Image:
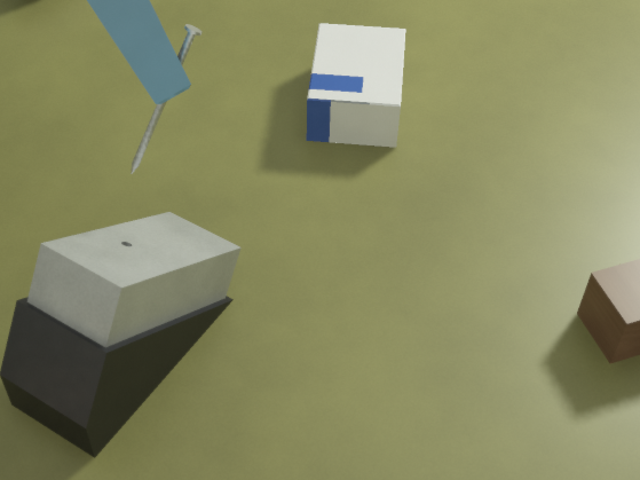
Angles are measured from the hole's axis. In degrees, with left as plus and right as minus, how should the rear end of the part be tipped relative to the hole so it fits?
+8°
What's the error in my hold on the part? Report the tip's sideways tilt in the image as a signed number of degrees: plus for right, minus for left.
-8°
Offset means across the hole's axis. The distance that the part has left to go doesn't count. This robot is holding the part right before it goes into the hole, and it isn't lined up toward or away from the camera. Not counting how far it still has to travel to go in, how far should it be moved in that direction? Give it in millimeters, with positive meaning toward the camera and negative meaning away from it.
+20.9 mm
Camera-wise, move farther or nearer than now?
Nearer
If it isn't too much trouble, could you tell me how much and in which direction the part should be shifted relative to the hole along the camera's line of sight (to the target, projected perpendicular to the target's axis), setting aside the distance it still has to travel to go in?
20.9 mm toward the camera
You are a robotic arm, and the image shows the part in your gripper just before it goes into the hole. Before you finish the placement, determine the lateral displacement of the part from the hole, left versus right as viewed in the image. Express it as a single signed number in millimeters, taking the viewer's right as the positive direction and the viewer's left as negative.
-4.4 mm
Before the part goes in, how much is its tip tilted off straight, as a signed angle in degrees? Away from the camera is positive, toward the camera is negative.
+5°
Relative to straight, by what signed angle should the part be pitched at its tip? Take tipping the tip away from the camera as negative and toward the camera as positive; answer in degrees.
+5°
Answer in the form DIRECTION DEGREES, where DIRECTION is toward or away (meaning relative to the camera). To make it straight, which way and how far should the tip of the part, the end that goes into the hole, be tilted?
toward 5
